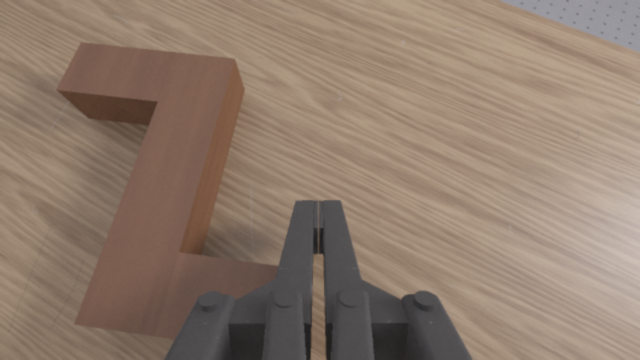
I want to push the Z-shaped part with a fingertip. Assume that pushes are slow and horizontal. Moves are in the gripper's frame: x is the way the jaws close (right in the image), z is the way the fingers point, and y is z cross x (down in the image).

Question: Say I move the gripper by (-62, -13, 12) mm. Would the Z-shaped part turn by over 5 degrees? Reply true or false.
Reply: false

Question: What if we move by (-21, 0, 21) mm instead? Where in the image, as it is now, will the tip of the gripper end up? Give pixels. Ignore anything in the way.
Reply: (269, 190)

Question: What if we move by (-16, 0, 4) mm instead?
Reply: (276, 207)

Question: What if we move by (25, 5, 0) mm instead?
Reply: (385, 223)
